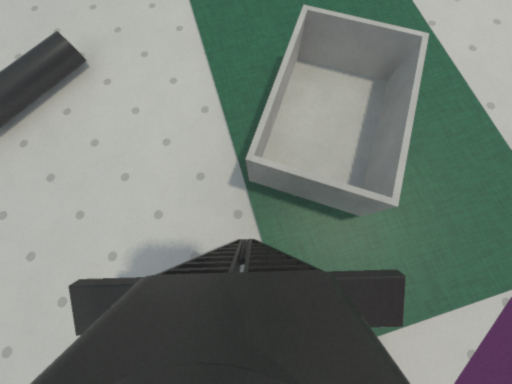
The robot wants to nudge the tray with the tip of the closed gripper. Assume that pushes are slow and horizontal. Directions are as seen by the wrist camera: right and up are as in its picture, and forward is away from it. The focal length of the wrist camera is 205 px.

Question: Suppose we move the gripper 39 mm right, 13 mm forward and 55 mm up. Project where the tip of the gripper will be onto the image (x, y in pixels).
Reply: [295, 169]

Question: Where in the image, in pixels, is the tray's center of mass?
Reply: [330, 117]

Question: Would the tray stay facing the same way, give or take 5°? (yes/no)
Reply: yes

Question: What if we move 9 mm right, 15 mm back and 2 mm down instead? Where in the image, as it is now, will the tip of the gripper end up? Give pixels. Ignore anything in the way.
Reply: [259, 250]
